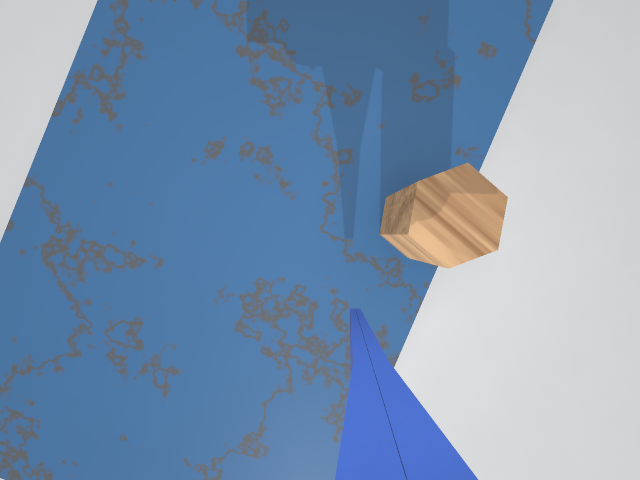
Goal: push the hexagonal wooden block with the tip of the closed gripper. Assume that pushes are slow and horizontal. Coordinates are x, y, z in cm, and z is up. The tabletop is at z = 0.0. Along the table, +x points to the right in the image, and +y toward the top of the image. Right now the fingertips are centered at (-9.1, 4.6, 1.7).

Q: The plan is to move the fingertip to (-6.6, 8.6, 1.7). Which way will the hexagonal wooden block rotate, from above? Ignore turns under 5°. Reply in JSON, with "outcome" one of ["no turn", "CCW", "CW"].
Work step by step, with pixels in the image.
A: The push goes from (354, 311) to (411, 224).
In the image, it goes mostly up.
The center of mass is at (432, 219).
The push's line passes left of the center of mass.
Pushing up, left of the center of mass, turns it clockwise.
Answer: {"outcome": "CW"}

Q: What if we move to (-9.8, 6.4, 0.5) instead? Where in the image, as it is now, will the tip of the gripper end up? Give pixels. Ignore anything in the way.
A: (337, 269)

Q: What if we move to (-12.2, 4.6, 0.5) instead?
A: (290, 303)
